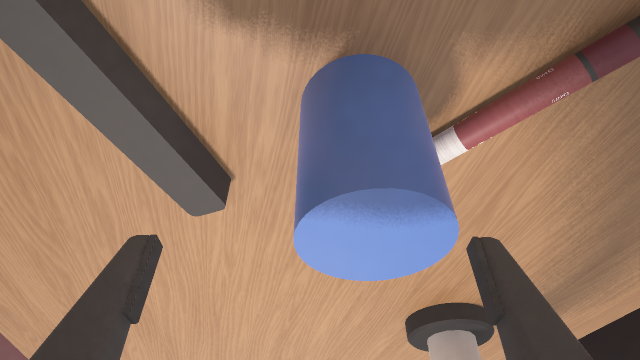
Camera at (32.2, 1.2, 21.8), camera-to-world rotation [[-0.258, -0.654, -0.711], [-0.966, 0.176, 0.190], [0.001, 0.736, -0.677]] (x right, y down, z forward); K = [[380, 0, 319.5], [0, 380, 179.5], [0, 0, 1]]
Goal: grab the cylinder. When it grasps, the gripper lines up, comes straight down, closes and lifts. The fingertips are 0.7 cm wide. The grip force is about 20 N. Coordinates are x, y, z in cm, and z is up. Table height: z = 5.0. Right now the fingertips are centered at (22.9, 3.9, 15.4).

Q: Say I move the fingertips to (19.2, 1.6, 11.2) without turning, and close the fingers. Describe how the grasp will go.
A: It's held firmly, and lifts cleanly.
